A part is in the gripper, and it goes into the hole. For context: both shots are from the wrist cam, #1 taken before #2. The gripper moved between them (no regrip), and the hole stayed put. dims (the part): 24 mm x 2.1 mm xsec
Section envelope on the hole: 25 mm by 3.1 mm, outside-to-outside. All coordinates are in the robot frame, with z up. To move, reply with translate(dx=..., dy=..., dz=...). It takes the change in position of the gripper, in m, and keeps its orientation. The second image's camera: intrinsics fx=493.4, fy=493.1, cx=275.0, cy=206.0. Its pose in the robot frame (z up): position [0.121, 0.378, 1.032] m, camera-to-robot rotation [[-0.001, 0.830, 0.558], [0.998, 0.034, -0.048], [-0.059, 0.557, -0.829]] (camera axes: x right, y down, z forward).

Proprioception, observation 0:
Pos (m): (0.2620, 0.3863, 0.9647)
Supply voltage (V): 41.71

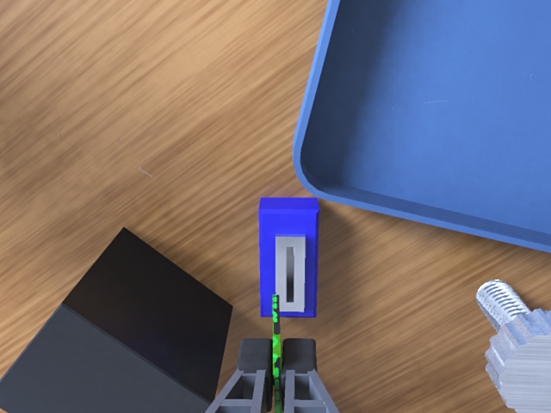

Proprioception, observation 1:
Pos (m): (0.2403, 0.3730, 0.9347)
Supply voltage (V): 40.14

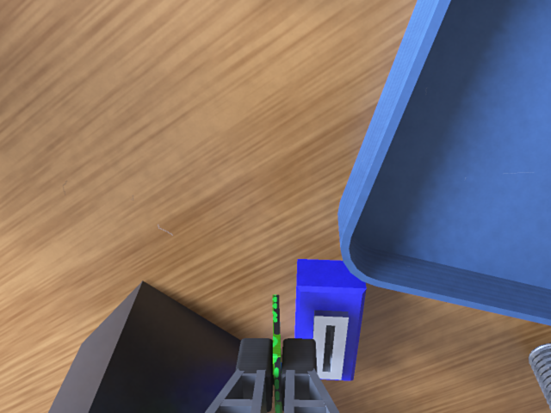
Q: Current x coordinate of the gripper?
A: 0.2403

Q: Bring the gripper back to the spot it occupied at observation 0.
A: translate(dx=0.0217, dy=0.0133, dz=0.0300)
